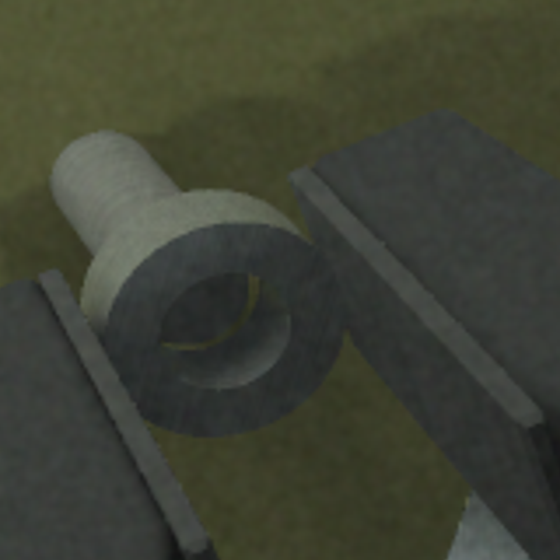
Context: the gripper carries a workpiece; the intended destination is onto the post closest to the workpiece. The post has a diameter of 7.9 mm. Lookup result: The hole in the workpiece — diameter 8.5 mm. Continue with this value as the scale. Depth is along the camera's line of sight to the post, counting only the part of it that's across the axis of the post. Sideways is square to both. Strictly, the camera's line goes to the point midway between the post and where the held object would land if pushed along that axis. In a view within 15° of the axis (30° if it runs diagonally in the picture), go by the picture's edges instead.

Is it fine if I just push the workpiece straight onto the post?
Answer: Yes. It's lined up and straight, so guide it straight on.
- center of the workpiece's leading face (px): [195, 294]
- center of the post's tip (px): [191, 293]
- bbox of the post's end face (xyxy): [133, 240, 248, 345]
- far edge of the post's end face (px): [222, 333]
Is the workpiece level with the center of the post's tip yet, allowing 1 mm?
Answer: yes
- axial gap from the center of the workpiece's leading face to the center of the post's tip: 0.1 mm
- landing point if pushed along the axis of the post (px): [194, 293]
